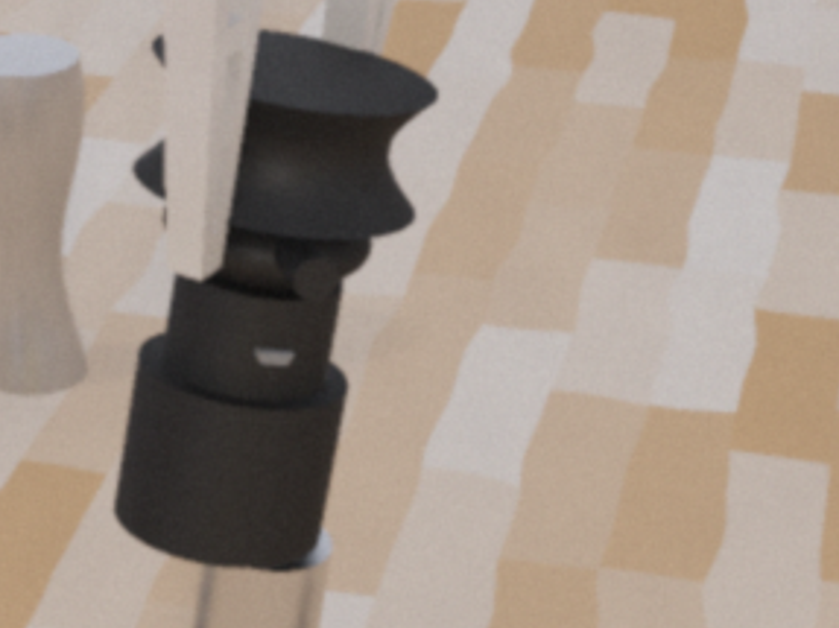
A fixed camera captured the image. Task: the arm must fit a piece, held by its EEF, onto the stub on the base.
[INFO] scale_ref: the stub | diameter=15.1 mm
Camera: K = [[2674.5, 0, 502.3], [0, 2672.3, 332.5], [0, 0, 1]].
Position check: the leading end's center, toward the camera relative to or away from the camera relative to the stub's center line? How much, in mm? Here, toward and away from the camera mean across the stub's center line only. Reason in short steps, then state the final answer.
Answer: Leading end at [216, 522], stub at [268, 538]
Gap along the axis ≈ 1.4 mm
Pushed straight on, it lands at [215, 533]
Its miss has a component of 2.2 px toward the camera
Scale that way ≈ 4.32 px/mm
Offset = 2.2 / 4.32 = 0.5 mm
So: 0.5 mm toward

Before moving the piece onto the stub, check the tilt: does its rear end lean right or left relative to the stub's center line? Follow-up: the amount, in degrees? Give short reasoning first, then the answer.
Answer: Leading end at [216, 522]
50 mm back along its center line: [288, 115]
If it were straight, that would be at [271, 127]
The difference has a component of 14.3 px right
At about 9.17 px/mm, that's 14.3 / 9.17 = 1.6 mm
Its rear end leans asin(1.6 / 50) = 2° that way, so its leading end points left
So: 2 degrees right
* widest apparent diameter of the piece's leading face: 208 px
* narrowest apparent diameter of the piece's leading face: 85 px
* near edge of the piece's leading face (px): [209, 566]
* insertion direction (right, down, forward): [-0.16, 0.89, 0.42]
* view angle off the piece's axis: 66 degrees
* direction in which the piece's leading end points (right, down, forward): [-0.19, 0.92, 0.33]
